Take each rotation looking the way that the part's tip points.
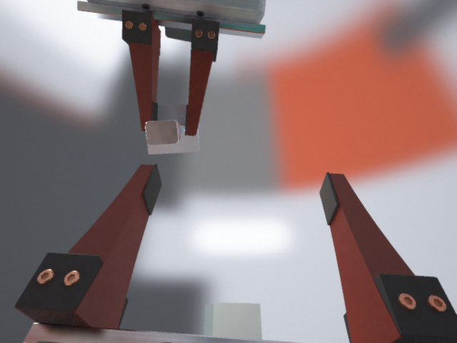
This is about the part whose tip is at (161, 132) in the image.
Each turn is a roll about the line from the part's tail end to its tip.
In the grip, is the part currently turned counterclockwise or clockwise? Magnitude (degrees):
clockwise, 8 degrees
